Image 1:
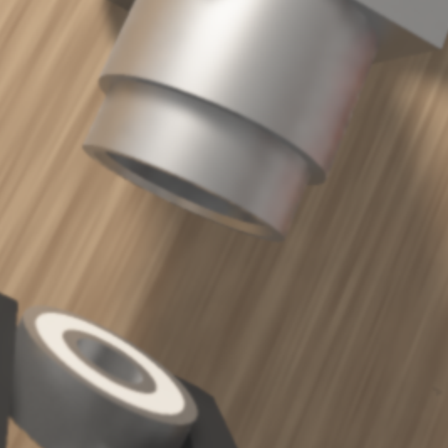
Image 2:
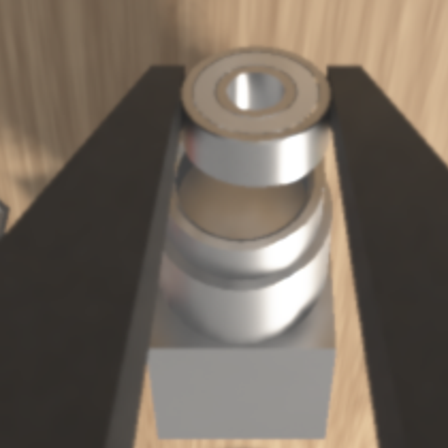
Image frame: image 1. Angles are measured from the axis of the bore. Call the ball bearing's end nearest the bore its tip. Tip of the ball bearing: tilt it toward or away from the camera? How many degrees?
Away, 12°
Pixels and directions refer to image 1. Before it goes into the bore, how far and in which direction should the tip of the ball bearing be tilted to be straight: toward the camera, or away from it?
12° away from the camera
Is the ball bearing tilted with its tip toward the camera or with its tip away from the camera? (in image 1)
It's tilted 12° with its tip toward the camera.
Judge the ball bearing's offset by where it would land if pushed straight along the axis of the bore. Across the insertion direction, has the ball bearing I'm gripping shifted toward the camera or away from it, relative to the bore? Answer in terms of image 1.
It has shifted toward the camera.
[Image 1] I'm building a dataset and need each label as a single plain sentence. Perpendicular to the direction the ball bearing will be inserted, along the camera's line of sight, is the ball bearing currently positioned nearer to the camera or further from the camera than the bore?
It is positioned nearer to the camera.
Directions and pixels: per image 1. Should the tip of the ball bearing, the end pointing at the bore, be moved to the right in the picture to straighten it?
No
